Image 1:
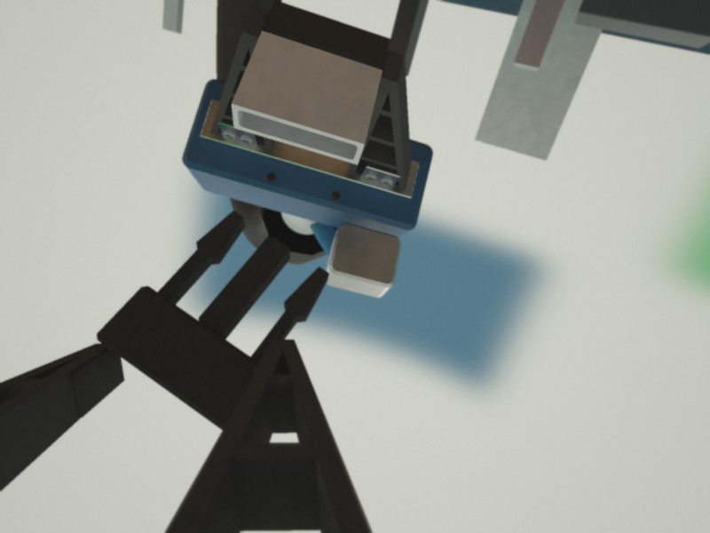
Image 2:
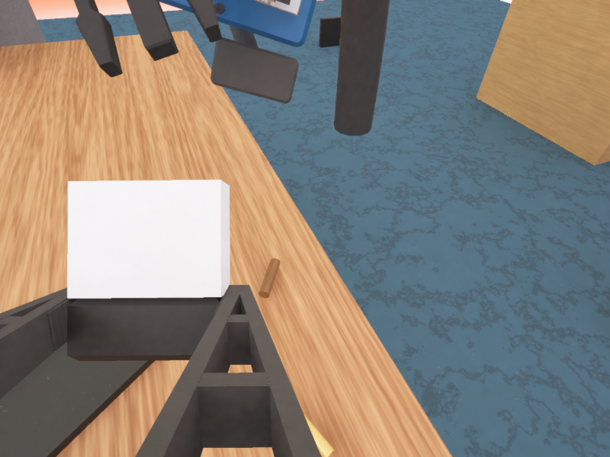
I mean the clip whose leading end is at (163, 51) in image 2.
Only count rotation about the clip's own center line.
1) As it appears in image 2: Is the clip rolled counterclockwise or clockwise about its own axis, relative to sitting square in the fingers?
counterclockwise
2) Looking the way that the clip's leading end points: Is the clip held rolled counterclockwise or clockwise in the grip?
clockwise
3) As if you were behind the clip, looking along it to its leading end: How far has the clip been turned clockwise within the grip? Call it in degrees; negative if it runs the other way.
12.2
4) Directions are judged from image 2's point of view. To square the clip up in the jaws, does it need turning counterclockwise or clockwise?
clockwise
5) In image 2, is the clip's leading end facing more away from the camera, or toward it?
toward
